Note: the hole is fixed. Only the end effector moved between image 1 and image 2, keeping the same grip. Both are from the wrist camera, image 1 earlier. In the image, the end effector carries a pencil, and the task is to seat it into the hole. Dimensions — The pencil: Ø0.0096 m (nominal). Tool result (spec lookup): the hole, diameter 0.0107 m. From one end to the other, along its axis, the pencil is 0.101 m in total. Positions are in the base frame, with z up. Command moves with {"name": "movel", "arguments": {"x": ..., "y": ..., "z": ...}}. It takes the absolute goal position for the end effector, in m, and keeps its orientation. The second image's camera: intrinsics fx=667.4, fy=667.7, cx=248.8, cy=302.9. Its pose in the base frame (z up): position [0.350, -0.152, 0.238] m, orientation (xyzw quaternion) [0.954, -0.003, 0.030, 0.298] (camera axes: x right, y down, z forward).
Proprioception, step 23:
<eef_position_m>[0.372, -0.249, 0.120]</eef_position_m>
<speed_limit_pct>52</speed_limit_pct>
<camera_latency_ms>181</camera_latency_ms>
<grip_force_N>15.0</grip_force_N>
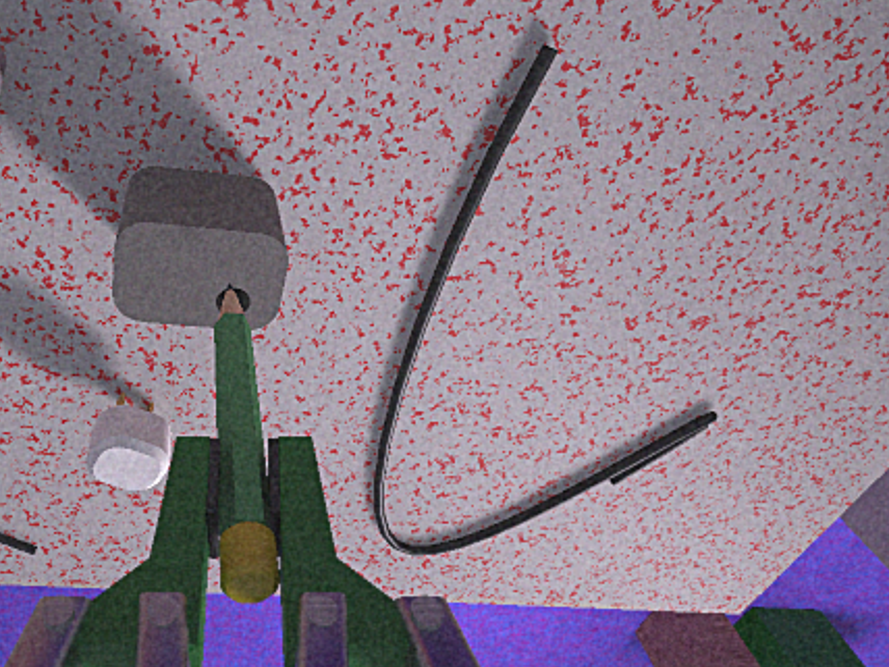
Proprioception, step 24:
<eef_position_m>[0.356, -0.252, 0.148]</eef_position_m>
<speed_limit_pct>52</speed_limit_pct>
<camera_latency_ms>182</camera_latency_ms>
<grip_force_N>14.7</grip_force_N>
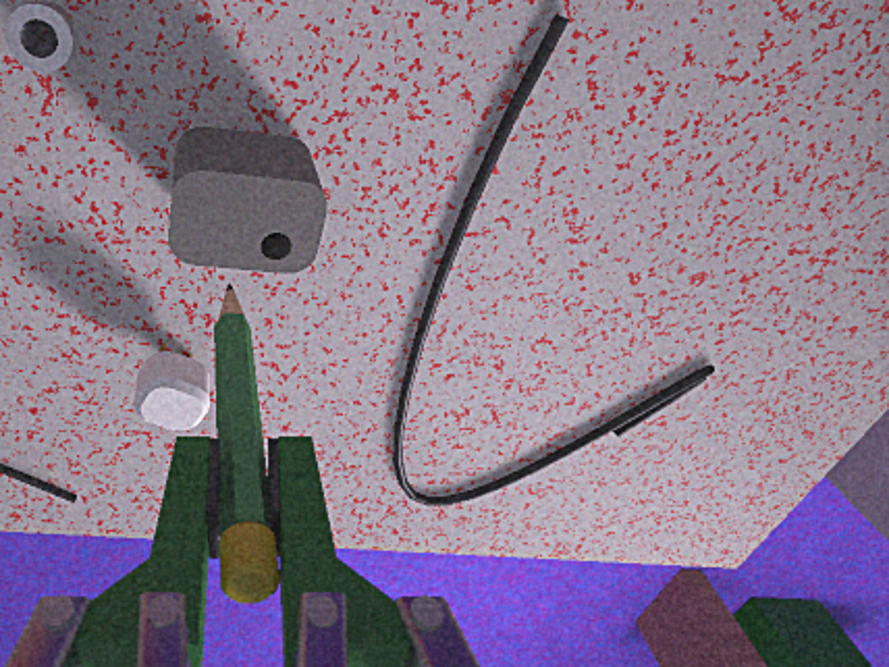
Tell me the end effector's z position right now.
0.148 m
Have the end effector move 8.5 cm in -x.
{"name": "movel", "arguments": {"x": 0.271, "y": -0.252, "z": 0.148}}
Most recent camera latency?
182 ms
